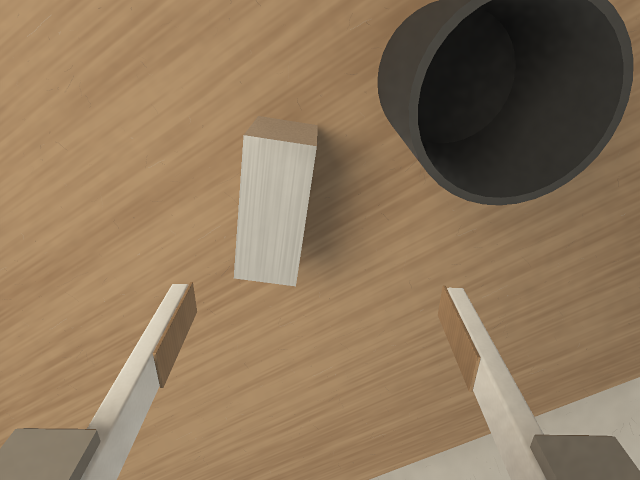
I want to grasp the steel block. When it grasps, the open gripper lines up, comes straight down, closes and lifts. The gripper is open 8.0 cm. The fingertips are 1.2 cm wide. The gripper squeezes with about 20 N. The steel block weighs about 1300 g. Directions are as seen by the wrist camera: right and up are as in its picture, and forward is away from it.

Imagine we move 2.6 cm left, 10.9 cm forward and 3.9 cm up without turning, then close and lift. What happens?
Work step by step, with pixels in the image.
Open fingertips: [206, 204] and [341, 206]
Their height above the table: 3.7 cm
Way in: clear.
The fingers overlap it by 1.7 cm from their tips.
Width at the pads: 3.8 cm
Once gripped, the pads press on it about 5° from head-on.
Weight: about 1300 g
Center of mass: [276, 199], 0.1 cm horizontally from the middle of where it's gripped
The pads can hold that.
Answer: It's held firmly, and lifts cleanly.

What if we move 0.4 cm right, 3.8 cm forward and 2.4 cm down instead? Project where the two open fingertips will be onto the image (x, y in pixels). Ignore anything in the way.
[232, 341] and [423, 344]

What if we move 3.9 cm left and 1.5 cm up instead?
[76, 251] and [321, 255]

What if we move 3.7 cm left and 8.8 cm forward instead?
[176, 274] and [324, 276]

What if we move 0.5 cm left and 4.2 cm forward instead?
[213, 283] and [399, 286]

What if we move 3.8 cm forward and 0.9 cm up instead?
[222, 262] and [413, 265]

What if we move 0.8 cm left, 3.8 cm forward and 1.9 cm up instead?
[204, 238] and [395, 241]

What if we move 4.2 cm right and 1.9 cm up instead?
[325, 237] and [569, 241]
